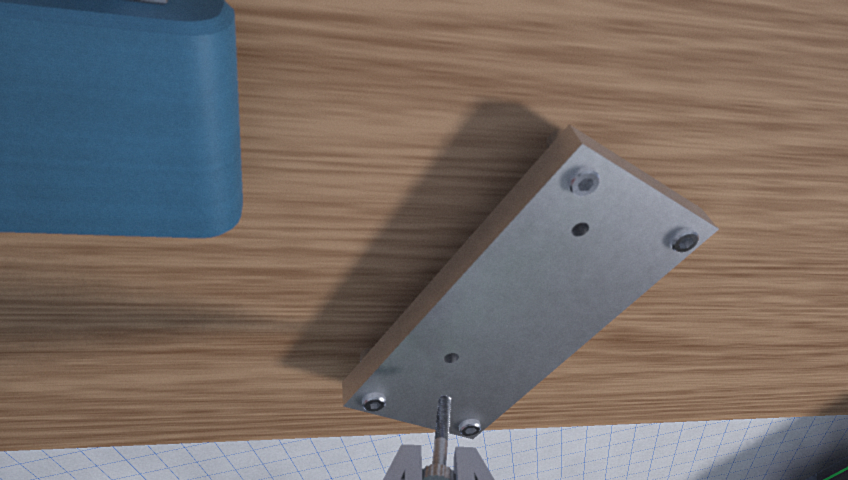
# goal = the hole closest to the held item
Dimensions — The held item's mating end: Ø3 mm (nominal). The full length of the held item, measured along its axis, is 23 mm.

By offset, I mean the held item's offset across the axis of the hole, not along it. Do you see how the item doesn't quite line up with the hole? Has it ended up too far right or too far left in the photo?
It's ended up too far left.
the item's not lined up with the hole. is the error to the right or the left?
to the left
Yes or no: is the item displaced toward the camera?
No
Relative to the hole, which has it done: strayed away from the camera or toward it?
away
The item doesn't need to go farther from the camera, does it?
No, it doesn't.
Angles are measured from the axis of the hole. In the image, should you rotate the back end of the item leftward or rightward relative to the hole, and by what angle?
Rightward, 11.8°
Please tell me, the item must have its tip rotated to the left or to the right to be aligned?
To the left.
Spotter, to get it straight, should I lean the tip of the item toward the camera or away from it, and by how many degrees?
Toward the camera, 11.6°
